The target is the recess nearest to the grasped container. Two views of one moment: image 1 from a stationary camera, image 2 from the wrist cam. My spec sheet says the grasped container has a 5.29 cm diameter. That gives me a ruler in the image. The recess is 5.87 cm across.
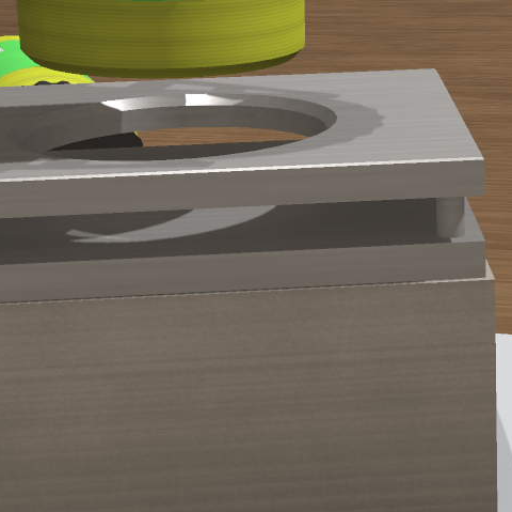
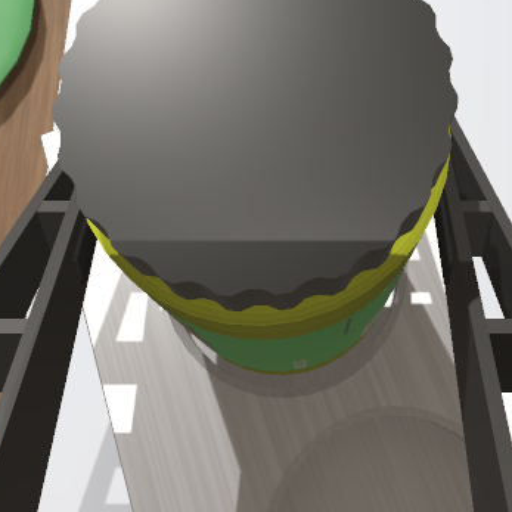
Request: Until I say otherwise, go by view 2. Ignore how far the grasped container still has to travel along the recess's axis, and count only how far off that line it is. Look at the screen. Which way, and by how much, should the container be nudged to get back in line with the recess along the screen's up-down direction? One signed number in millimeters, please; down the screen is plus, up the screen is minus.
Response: -0.6 mm
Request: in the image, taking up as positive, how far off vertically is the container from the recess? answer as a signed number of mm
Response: -0.6 mm
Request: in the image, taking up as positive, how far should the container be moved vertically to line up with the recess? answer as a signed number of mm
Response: +0.6 mm
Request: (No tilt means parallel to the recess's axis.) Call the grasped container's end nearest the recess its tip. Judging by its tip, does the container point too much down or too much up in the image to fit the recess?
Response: down
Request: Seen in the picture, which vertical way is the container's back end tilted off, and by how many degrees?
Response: Up, 2°
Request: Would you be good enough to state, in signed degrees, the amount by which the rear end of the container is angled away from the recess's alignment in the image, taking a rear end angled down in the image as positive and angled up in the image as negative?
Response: -2°
